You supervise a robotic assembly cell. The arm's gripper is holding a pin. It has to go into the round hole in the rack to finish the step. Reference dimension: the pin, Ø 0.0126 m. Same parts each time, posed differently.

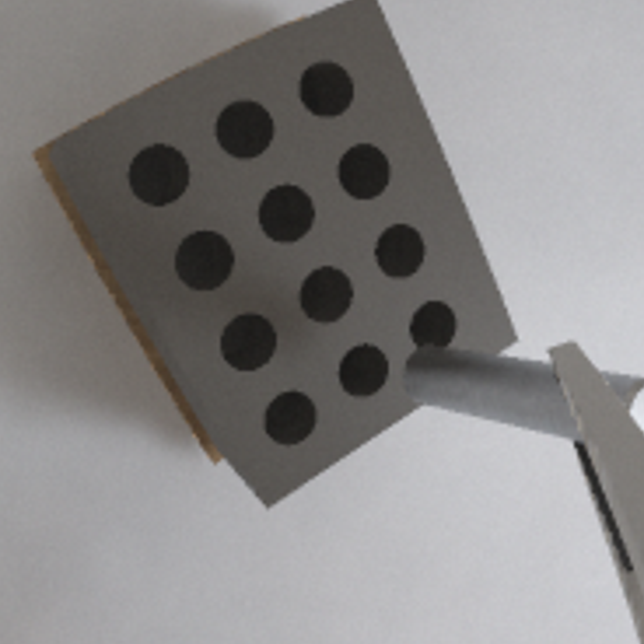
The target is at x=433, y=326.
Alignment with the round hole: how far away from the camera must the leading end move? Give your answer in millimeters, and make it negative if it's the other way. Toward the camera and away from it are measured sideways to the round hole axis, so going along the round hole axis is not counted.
+11.2
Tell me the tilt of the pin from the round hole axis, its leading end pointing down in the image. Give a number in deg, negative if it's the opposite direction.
+8
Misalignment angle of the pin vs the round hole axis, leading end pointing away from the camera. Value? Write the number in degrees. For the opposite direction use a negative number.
-8
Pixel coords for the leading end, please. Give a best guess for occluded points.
x=423, y=374
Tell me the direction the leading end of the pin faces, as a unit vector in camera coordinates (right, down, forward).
[-0.61, -0.17, 0.77]

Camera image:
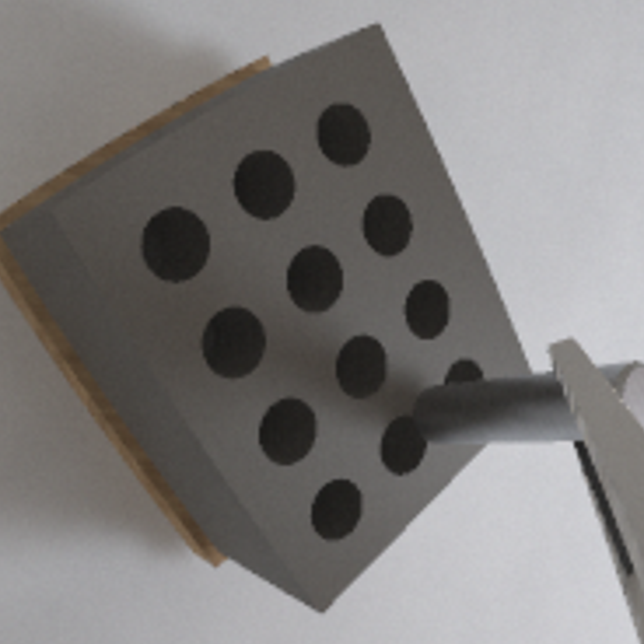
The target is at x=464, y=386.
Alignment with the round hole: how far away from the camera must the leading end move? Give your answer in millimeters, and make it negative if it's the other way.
+9.1
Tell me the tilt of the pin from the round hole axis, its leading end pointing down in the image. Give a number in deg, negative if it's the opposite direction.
+10
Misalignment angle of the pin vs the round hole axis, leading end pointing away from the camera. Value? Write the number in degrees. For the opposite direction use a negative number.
+8
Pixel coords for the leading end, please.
x=434, y=415
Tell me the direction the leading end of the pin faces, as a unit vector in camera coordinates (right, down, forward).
[-0.55, 0.03, 0.83]

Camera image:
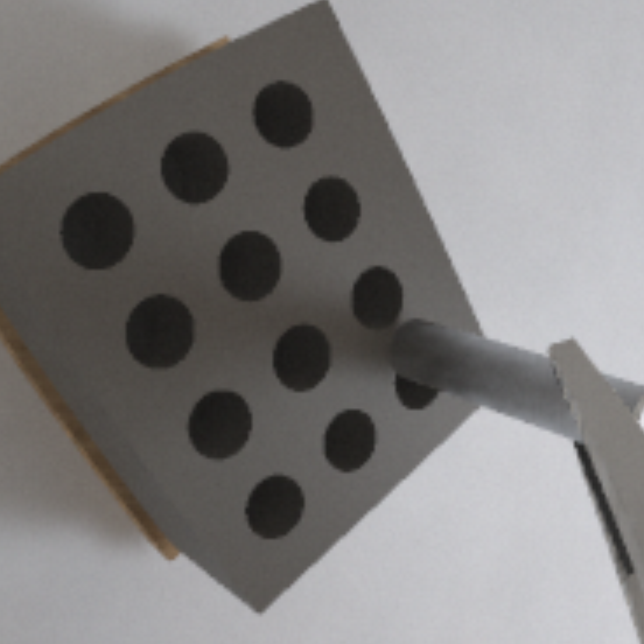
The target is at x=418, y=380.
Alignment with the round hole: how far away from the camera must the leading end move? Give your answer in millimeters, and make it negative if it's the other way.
+5.6
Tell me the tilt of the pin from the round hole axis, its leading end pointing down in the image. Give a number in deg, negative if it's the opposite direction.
-7
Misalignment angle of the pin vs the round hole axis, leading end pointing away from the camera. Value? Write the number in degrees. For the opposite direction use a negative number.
-8
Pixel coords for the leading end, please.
x=408, y=347
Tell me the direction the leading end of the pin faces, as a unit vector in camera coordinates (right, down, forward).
[-0.69, -0.30, 0.67]

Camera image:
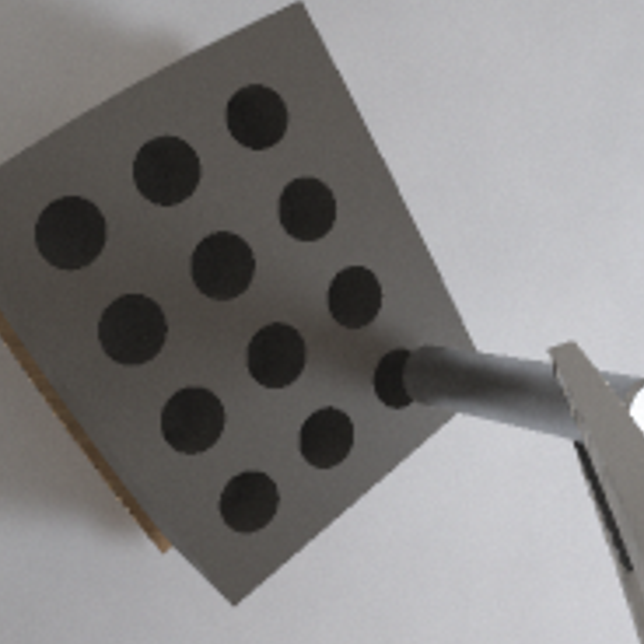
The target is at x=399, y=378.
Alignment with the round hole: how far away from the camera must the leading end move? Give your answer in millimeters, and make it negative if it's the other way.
-3.3
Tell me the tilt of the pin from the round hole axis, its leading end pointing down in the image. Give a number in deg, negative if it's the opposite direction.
+1
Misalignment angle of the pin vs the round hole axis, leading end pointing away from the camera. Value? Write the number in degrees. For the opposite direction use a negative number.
-4
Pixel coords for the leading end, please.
x=423, y=374
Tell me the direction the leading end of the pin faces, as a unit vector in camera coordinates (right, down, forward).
[-0.61, -0.17, 0.77]

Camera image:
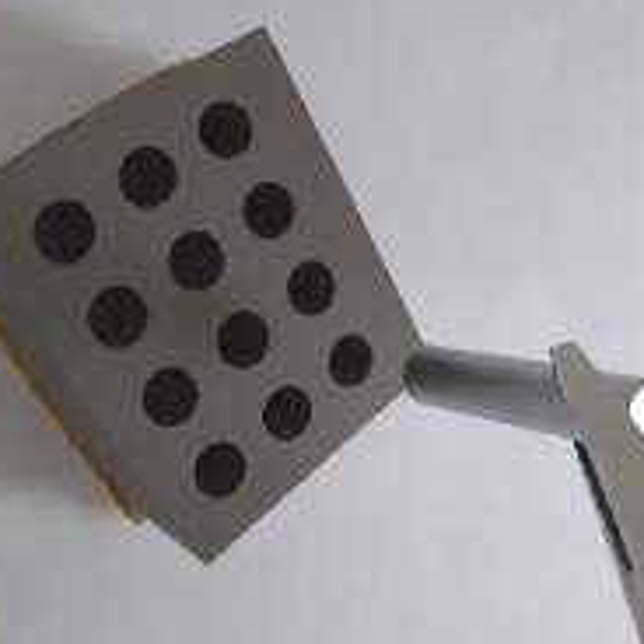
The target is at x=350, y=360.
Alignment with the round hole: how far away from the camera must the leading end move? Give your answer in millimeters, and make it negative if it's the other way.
0.0
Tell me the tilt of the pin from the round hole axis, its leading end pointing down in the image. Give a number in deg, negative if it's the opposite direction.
0
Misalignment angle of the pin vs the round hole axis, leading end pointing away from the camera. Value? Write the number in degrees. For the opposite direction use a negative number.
0
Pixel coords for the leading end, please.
x=423, y=374
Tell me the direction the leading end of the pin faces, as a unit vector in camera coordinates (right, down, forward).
[-0.61, -0.17, 0.77]
